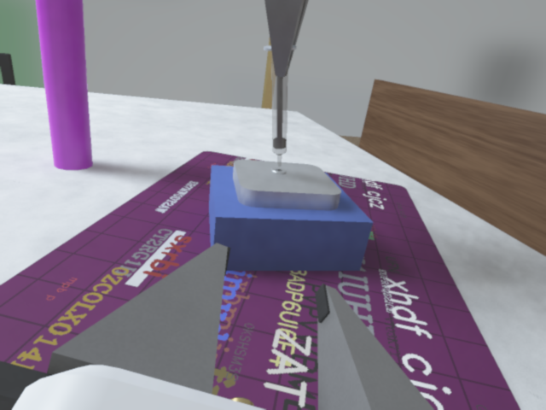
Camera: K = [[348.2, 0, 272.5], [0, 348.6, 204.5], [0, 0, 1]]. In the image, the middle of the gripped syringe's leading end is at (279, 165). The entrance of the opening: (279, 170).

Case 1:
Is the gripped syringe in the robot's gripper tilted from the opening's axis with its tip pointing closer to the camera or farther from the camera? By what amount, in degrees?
9.7° farther
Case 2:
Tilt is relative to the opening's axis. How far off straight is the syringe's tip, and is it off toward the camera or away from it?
9.7°, away from the camera
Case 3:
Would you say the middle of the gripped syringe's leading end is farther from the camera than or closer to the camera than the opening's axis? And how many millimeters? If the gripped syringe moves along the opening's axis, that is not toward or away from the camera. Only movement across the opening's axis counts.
Unclear from this view: somewhere between 10.0 mm closer and 2.0 mm farther. A closer look or another angle would help.
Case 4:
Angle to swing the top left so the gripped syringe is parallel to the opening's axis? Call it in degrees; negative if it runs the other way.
-7.2
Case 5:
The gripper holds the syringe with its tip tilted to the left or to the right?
The tip is tilted to the right.
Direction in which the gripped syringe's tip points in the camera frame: [0.01, 0.84, 0.55]
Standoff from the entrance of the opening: 4.7 mm
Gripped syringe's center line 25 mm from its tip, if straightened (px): (283, 136)
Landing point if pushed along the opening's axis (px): (278, 170)
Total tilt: 12.1°
